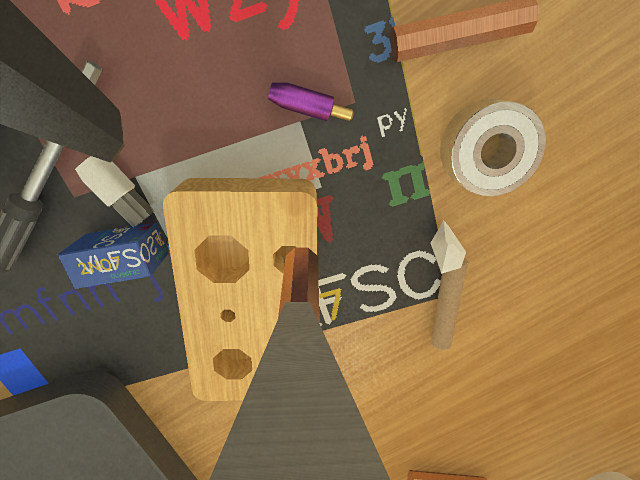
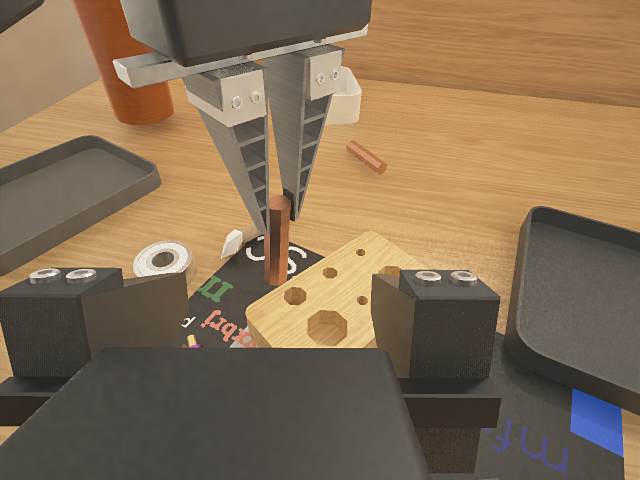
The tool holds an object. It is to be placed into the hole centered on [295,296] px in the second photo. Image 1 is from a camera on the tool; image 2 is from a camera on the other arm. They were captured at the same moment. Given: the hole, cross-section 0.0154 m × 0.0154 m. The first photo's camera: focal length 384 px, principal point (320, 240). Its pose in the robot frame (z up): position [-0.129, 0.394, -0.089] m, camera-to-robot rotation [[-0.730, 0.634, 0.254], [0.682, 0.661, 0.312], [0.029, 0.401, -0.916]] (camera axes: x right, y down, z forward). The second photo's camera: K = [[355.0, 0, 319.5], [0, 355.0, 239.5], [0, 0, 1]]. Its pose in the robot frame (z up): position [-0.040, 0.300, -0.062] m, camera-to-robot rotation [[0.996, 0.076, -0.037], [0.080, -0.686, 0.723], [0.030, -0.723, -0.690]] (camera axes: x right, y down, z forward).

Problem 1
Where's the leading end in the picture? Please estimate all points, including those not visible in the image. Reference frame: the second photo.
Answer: (276, 277)
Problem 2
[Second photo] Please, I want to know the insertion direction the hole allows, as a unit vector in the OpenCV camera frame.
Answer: [-0.03, 0.72, 0.69]
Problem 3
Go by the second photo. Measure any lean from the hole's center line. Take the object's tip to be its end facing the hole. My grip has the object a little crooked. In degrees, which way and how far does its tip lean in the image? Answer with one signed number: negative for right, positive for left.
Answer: 4°
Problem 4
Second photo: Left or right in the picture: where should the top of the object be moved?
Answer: Left
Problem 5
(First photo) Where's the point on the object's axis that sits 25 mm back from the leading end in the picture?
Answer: (300, 296)
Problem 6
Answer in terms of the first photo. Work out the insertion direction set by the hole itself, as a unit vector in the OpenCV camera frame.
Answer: [-0.03, -0.40, 0.92]
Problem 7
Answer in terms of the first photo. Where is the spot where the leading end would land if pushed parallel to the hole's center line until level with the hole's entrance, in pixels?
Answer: (302, 241)
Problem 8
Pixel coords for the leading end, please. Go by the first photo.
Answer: (301, 261)
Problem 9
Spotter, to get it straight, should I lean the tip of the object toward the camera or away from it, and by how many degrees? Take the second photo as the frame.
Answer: Away from the camera, 2°
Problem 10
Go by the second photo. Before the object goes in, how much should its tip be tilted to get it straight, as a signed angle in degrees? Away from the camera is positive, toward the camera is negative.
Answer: +2°
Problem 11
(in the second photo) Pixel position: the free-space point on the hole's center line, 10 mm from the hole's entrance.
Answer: (295, 286)
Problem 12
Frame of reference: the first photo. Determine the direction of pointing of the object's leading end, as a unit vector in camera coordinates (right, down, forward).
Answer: [-0.02, -0.47, 0.88]
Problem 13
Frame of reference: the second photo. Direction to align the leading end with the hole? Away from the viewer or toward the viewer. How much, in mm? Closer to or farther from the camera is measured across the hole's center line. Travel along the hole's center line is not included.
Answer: 0 mm
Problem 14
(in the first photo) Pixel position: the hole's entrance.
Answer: (288, 260)
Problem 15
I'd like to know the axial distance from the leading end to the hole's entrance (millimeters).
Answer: 21 mm
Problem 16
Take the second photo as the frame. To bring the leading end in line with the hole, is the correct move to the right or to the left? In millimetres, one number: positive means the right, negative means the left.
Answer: 12
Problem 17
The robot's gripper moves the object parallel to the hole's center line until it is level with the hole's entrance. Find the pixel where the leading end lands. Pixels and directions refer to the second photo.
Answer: (277, 297)
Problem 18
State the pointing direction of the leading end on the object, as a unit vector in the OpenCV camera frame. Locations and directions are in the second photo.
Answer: [-0.10, 0.75, 0.65]
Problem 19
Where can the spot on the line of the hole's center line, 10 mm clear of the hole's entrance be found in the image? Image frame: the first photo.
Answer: (287, 269)
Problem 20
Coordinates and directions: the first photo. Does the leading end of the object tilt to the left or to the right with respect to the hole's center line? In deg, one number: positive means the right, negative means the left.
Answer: 0
